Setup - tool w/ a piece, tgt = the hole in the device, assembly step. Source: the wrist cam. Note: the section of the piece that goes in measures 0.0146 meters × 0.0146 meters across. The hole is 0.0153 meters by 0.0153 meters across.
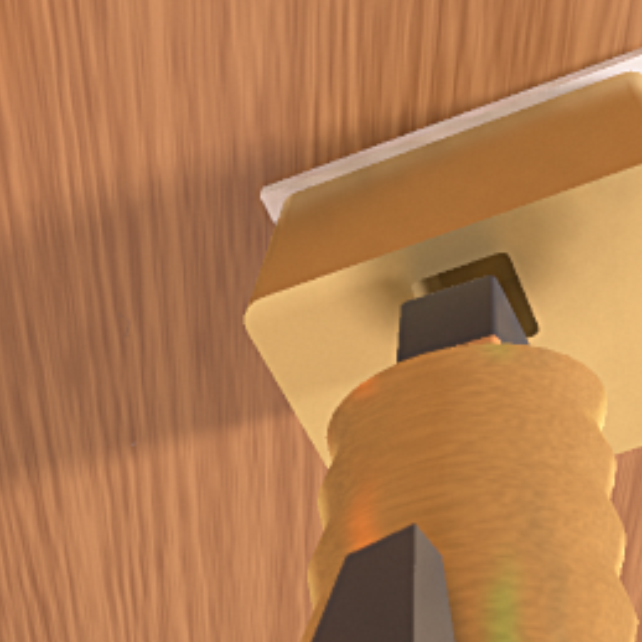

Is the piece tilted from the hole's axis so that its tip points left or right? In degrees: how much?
1° right
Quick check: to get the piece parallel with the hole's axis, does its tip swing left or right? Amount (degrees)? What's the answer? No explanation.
1° left
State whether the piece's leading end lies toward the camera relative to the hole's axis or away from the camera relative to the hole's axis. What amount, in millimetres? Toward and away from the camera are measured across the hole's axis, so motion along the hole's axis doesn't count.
0.6 mm toward
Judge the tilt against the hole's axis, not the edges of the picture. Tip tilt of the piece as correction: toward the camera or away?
As correction, the tip should be tilted 11° away from the camera.
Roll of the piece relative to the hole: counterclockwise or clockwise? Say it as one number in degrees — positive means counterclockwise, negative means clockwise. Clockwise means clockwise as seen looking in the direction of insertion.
+1
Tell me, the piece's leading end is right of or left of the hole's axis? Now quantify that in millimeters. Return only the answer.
1.6 mm left
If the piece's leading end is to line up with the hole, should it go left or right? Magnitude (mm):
1.6 mm right
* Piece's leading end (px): (465, 322)
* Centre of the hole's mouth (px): (476, 309)
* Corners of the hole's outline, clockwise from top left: (408, 283), (506, 249), (541, 333), (447, 364)
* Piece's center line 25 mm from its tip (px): (465, 455)
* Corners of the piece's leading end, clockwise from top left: (401, 302), (492, 273), (527, 341), (440, 366)
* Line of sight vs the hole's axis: 31°
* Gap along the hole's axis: 4.6 mm
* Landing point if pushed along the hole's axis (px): (465, 306)
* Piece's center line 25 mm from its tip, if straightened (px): (467, 427)
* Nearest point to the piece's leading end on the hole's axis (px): (476, 325)
